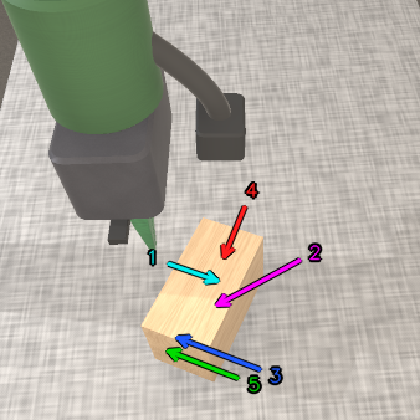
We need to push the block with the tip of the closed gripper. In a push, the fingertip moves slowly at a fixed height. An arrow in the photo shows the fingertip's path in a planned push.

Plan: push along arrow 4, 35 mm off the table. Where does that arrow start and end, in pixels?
From (244, 207) to (224, 256)

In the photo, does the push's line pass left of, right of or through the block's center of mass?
Through it

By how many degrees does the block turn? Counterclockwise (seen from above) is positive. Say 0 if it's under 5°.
0
